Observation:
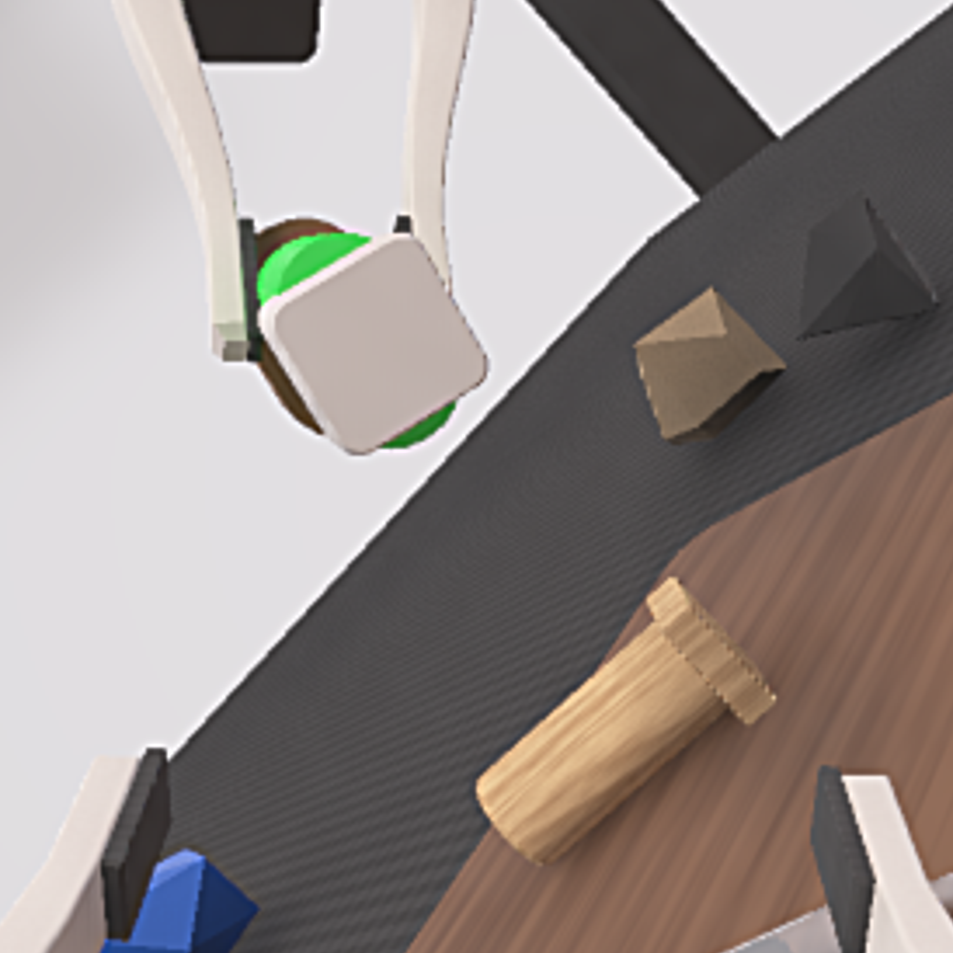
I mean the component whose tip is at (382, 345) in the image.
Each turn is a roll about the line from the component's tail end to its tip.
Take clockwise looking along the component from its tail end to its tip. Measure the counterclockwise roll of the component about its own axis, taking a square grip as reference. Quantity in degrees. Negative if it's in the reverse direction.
-29
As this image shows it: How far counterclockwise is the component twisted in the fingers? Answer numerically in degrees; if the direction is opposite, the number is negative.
29
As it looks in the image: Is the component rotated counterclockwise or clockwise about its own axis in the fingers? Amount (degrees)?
counterclockwise, 29°
